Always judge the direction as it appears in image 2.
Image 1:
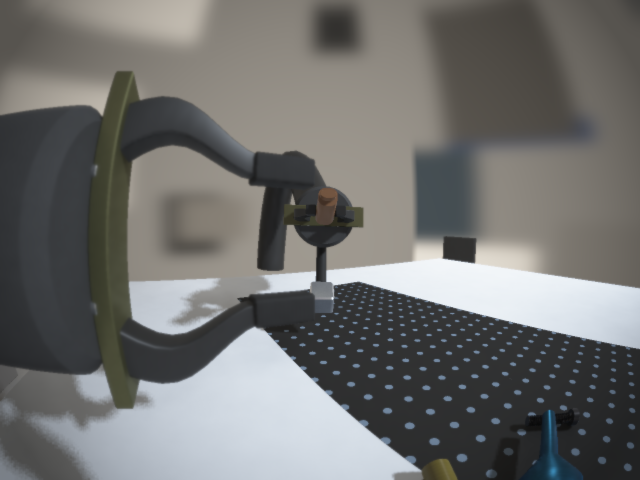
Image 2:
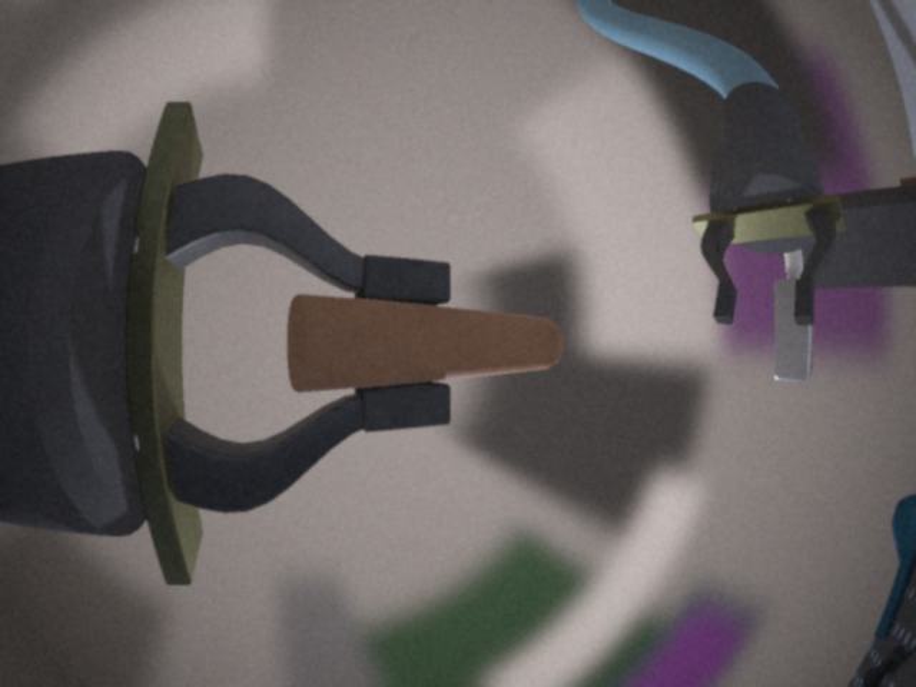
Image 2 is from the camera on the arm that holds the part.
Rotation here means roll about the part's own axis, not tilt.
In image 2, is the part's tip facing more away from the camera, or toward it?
away

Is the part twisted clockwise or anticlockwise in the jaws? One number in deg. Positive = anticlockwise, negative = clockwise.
2.0
